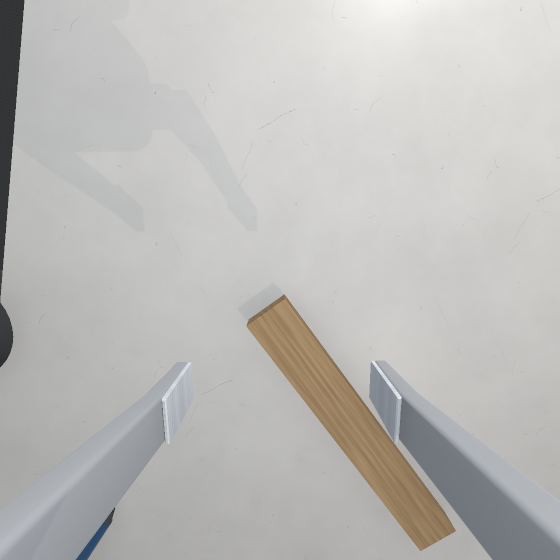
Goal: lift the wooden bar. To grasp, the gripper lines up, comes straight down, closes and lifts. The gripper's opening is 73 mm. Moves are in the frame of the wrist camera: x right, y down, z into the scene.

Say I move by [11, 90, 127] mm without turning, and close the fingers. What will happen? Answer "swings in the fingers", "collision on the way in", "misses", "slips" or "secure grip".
collision on the way in

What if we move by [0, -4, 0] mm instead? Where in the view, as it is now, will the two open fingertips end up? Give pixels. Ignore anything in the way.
[193, 369] and [369, 368]
